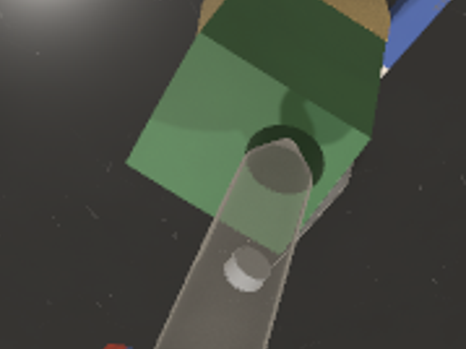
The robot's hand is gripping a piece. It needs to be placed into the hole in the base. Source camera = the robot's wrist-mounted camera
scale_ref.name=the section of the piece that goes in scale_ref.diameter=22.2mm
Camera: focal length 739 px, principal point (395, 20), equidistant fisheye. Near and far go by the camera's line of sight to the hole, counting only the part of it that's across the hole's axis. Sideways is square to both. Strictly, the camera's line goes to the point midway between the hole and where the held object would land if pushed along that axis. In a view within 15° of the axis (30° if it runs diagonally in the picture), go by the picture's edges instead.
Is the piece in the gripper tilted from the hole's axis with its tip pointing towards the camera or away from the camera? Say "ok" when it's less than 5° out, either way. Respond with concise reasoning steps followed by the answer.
If it were straight, the piece would be seen about 32° from end-on
It's seen about 31° from end-on
Its back end leans 32 - 31 = 1° towards the camera, so its tip points away from the camera
Answer: ok
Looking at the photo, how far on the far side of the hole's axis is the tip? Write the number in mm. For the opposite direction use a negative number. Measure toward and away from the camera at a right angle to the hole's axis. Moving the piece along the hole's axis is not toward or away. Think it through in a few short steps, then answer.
Tip at (287, 145), hole at (284, 160)
Gap along the axis ≈ 0.2 mm
Pushed straight in, it lands at (287, 145)
Its miss has a component of 15.1 px towards the camera
Scale that way ≈ 2.61 px/mm
Offset = 15.1 / 2.61 = 5.8 mm
Answer: -5.8
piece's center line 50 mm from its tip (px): (253, 236)
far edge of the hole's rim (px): (273, 191)
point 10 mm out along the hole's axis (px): (278, 177)
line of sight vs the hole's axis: 34°
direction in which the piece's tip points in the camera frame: [0.05, -0.32, 0.95]
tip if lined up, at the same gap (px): (284, 160)
